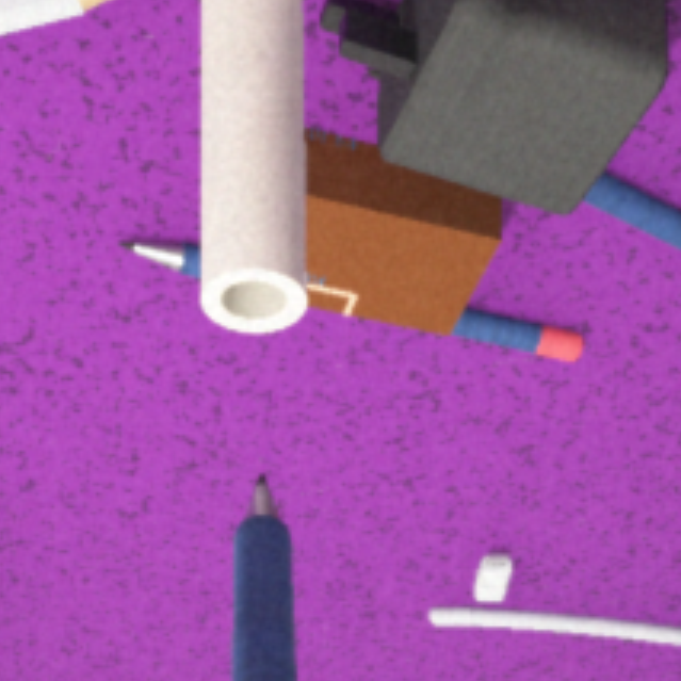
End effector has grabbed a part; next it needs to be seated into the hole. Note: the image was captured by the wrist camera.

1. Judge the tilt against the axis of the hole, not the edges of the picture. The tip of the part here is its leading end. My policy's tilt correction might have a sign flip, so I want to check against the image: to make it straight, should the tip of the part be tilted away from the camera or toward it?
The tip should be tilted toward the camera.
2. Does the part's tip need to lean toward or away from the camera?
It needs to lean toward the camera.
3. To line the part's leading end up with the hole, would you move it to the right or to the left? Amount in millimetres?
left, 0.9 mm
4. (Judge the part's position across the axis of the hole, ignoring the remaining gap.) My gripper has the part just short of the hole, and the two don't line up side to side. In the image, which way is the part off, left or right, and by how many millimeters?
Right, 0.9 mm
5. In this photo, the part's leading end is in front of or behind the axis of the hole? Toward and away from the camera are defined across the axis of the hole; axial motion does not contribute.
in front
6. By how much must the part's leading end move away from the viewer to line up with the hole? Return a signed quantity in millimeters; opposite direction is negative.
3.2
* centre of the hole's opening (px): [254, 302]
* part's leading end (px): [261, 475]
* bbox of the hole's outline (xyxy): [220, 281, 288, 321]
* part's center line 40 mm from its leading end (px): [264, 647]
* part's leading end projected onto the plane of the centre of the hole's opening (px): [260, 288]
